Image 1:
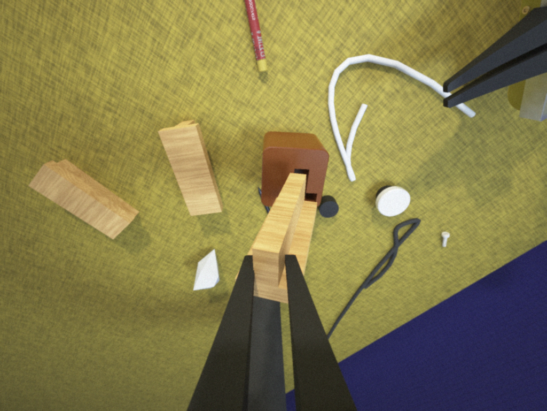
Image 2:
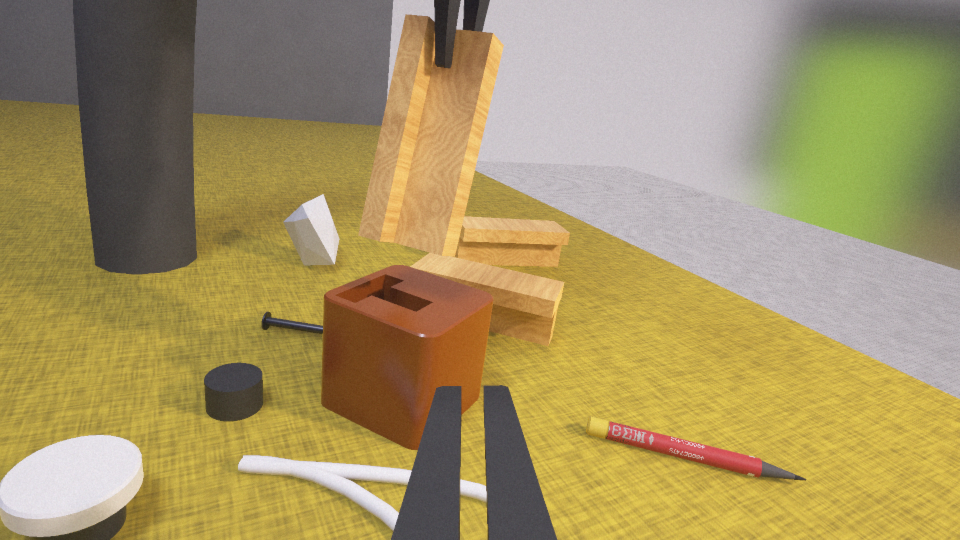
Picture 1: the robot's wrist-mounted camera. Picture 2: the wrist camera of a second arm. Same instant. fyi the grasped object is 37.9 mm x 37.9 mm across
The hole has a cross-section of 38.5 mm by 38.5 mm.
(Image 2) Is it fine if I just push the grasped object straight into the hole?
No. Tilt the grasped object's rear end 8° to the left and 14° toward the viewer, pivoting on its tip. Roll it 3° clockwise, as seen from its rear end. Shift the grasped object 8.3 mm to the left and 1.7 mm toward the viewer. Then push it straight in.
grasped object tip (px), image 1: x=297, y=193
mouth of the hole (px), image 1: x=299, y=186
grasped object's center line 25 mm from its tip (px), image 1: x=291, y=207
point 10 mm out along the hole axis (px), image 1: x=300, y=191
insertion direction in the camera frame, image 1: [-0.02, -0.52, 0.86]
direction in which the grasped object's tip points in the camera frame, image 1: [0.26, -0.50, 0.82]
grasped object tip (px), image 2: x=413, y=246
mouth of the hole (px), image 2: x=392, y=295
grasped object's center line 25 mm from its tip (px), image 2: x=425, y=195
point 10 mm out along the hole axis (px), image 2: x=393, y=276
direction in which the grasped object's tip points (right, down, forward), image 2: [-0.23, 0.97, 0.10]
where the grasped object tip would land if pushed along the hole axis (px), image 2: x=409, y=294
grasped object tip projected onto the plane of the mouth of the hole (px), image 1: x=294, y=181
